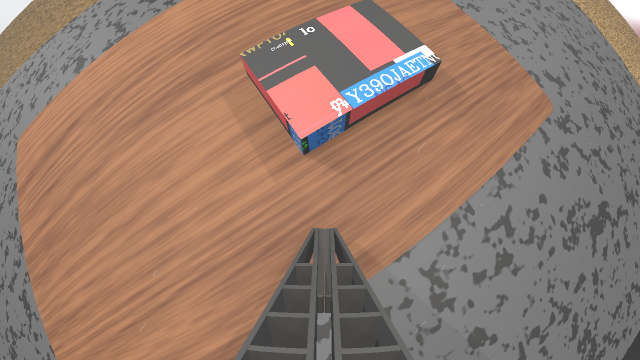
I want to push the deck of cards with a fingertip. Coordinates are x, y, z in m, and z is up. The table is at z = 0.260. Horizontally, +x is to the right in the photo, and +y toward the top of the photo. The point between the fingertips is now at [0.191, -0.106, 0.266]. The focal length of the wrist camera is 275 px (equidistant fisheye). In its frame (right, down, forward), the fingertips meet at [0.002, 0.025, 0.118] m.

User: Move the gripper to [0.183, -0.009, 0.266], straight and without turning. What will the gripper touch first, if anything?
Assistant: The deck of cards

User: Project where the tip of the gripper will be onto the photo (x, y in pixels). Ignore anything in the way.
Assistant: [309, 60]

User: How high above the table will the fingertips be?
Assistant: 0.006 m

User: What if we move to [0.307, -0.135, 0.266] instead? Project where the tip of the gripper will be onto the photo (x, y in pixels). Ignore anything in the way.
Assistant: [540, 276]

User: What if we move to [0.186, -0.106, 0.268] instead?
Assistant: [312, 236]
